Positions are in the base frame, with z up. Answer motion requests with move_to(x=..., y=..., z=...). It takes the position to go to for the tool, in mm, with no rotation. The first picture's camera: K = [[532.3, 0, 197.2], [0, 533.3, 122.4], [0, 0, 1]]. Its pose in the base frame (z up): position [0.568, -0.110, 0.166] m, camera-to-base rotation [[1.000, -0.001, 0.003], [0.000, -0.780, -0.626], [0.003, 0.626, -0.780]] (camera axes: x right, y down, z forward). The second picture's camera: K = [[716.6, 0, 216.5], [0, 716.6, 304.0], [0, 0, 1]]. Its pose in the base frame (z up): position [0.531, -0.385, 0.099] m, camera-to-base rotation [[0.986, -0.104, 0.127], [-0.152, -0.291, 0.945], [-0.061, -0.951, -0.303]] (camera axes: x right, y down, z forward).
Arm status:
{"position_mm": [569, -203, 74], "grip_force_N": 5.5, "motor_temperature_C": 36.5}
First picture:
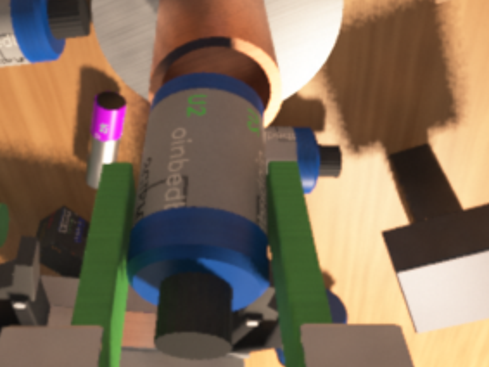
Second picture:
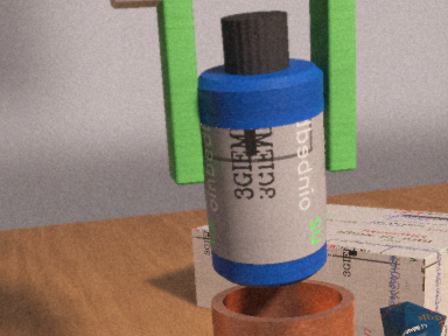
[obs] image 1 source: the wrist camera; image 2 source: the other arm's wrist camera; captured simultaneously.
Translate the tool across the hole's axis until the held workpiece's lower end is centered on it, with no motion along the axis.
move_to(x=572, y=-205, z=74)

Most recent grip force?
5.5 N
